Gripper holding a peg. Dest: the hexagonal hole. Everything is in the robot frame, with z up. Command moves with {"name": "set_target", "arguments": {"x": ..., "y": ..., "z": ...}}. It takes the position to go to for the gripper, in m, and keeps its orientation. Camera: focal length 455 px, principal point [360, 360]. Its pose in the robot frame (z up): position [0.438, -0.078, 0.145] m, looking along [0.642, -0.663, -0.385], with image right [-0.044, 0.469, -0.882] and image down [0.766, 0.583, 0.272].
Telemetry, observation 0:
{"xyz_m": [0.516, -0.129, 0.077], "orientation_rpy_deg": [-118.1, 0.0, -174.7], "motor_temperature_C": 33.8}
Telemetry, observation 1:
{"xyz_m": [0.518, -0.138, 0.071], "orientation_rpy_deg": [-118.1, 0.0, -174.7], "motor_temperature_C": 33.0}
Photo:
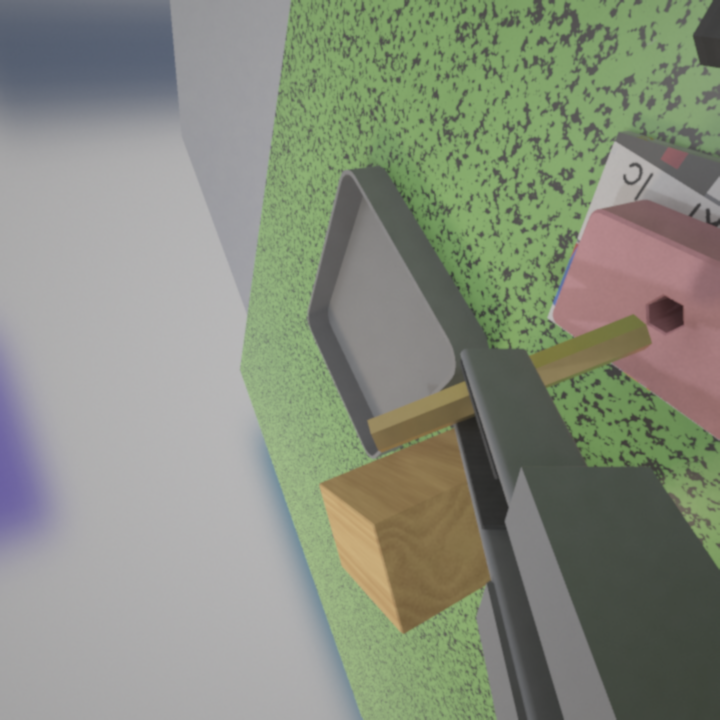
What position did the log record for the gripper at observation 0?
[0.516, -0.129, 0.077]
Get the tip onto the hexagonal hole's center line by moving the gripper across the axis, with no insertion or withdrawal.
{"name": "set_target", "arguments": {"x": 0.518, "y": -0.140, "z": 0.071}}
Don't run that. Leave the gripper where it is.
{"name": "set_target", "arguments": {"x": 0.518, "y": -0.138, "z": 0.071}}
